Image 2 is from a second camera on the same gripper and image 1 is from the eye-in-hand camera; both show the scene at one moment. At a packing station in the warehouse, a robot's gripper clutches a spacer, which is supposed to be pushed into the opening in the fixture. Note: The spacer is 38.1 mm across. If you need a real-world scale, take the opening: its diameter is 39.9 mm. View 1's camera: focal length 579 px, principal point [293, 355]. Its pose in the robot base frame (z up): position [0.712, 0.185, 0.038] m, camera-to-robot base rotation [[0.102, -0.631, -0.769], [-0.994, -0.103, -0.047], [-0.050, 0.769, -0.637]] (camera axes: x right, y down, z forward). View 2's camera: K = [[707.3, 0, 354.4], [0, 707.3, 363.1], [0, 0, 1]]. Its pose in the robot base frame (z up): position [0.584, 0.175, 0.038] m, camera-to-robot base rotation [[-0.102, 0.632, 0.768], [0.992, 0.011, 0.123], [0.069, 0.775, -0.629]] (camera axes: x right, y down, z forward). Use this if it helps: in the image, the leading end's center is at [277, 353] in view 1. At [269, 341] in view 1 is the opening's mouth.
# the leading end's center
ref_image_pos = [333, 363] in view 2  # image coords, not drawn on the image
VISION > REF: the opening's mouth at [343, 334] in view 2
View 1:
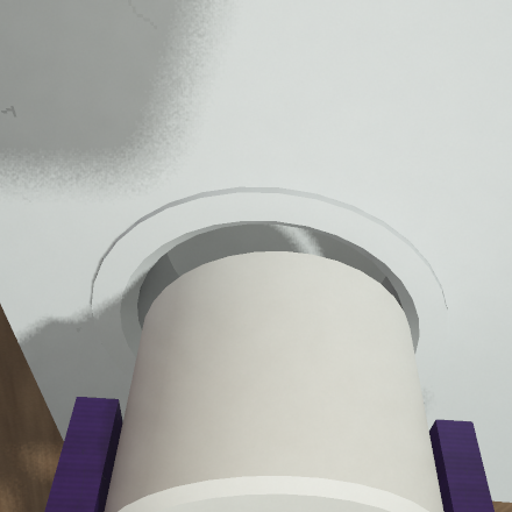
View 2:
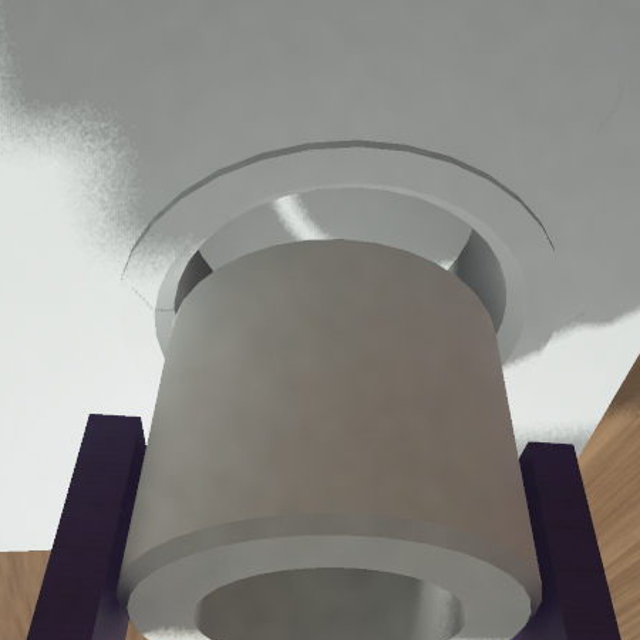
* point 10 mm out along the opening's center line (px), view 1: [264, 395]
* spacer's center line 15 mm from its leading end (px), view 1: [275, 444]
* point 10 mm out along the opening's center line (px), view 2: [348, 402]
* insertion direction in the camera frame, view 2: [-0.07, -0.77, 0.63]
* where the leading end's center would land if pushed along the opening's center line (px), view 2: [332, 341]
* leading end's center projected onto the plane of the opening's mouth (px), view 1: [278, 336]

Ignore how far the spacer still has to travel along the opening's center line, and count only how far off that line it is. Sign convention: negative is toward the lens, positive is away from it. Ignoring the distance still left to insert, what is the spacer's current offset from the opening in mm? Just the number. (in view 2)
1.1

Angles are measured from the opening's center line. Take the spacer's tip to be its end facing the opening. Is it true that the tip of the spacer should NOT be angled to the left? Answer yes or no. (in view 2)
no

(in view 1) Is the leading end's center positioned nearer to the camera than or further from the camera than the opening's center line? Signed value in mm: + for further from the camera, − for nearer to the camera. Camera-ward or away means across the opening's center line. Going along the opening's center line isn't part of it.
-1.3

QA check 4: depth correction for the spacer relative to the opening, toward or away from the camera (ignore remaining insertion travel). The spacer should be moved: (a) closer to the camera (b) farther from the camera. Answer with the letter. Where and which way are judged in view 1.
b
